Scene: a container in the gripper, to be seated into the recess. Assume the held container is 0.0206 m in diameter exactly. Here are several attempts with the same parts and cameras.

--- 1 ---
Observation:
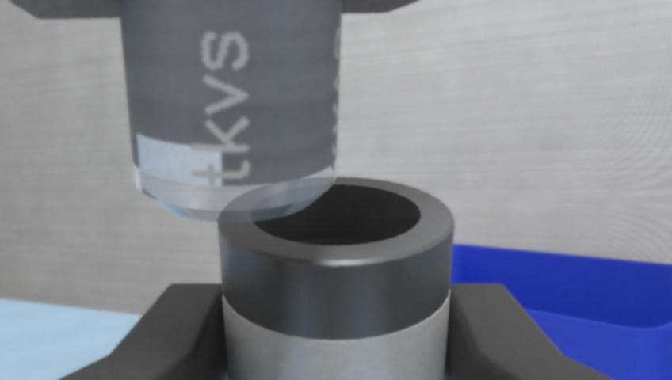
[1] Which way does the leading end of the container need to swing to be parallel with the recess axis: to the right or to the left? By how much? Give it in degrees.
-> 1.7° right
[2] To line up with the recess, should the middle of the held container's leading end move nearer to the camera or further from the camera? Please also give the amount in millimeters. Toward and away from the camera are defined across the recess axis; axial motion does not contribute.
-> 12 mm further
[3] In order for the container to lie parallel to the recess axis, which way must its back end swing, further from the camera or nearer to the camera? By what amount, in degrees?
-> 1.1° further
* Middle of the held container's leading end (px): (238, 192)

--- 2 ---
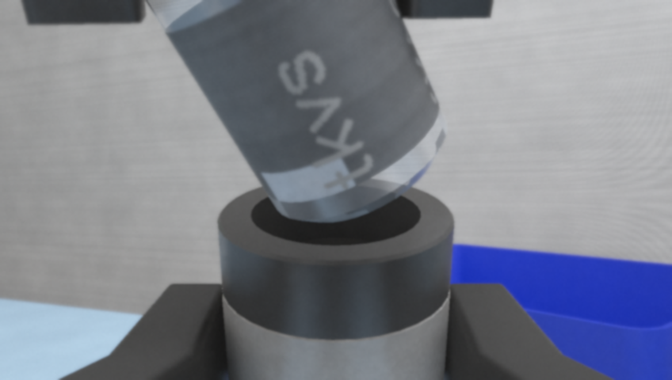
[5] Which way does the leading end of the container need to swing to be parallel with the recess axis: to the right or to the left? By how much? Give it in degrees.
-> 26.0° left
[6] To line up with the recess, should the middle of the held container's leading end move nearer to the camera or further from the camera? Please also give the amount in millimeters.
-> 10 mm further
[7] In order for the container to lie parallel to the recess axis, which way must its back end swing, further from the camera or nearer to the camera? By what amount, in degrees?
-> 10.9° further
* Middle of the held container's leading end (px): (365, 173)

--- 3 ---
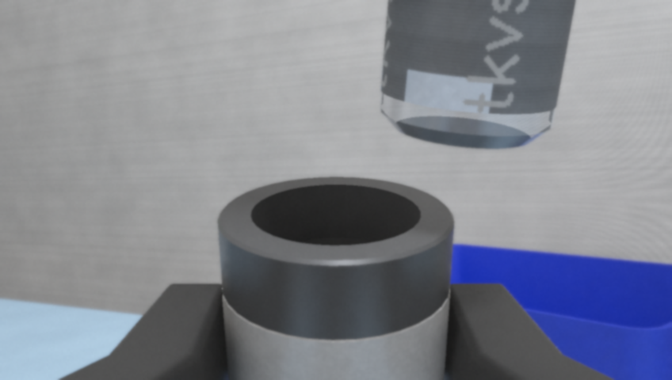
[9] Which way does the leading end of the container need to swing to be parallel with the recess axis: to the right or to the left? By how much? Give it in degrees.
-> 3.5° right
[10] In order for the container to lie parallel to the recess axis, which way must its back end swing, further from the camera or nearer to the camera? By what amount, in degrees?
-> 0.0°
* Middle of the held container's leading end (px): (461, 130)

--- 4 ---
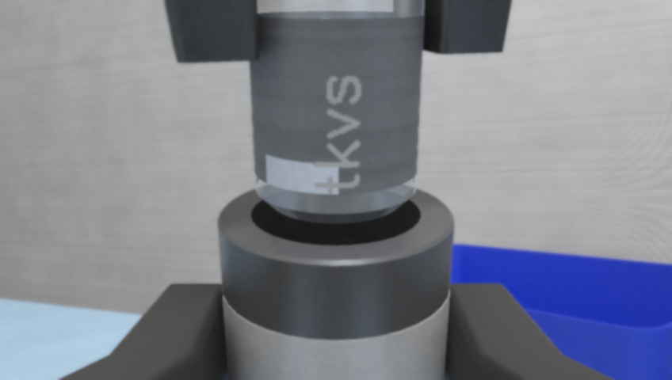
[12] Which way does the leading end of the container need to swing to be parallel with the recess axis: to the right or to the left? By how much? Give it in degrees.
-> 0.0°
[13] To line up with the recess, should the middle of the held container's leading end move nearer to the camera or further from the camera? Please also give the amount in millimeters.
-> 0 mm
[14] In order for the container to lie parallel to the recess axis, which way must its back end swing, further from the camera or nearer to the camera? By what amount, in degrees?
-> 0.0°
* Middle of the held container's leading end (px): (335, 199)

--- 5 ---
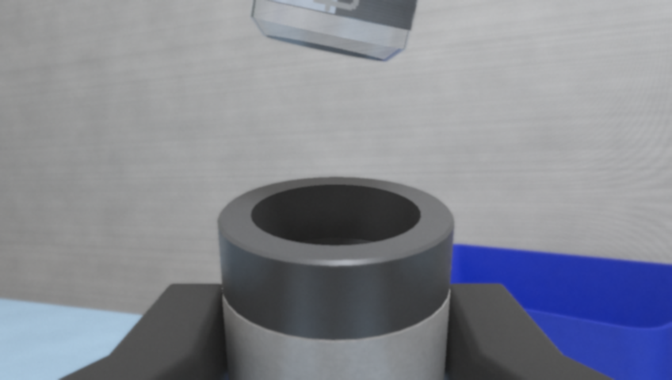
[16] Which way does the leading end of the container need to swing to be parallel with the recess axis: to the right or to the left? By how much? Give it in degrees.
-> 11.6° right
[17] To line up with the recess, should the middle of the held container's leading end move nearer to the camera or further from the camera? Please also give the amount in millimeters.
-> 6 mm nearer
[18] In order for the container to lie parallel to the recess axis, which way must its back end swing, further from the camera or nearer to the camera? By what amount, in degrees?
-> 2.9° nearer
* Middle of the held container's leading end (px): (325, 48)

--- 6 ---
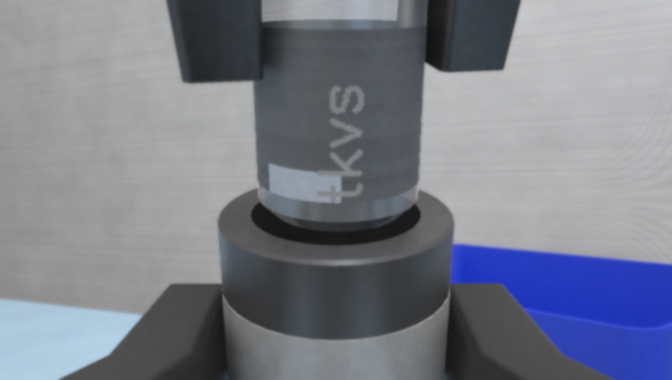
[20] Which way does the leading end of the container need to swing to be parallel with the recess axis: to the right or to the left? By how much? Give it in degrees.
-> 0.1° right
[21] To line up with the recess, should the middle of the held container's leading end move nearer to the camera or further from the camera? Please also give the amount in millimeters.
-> 0 mm
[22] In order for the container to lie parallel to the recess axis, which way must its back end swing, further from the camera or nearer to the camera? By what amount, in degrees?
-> 0.1° nearer
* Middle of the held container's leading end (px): (338, 206)

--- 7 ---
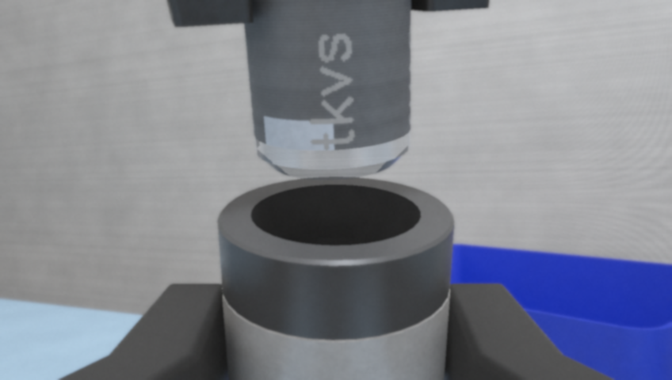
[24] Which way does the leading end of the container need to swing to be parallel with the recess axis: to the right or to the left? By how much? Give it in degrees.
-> 2.4° left
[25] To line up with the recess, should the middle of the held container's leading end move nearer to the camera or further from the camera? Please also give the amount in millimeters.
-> 4 mm nearer
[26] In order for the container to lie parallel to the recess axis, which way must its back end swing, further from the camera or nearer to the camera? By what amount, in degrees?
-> 0.8° further
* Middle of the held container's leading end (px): (333, 160)

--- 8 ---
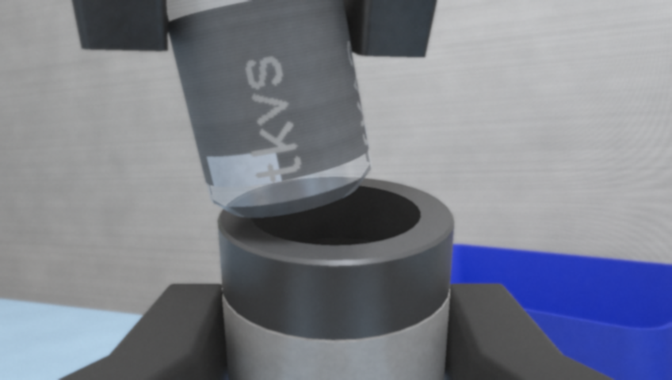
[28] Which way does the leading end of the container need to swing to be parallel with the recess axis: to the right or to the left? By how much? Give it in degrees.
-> 10.5° left
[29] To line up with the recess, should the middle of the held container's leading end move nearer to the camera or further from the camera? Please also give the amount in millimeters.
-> 2 mm further
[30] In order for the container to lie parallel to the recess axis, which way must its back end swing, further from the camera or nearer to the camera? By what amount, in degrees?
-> 5.2° nearer
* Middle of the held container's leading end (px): (294, 195)
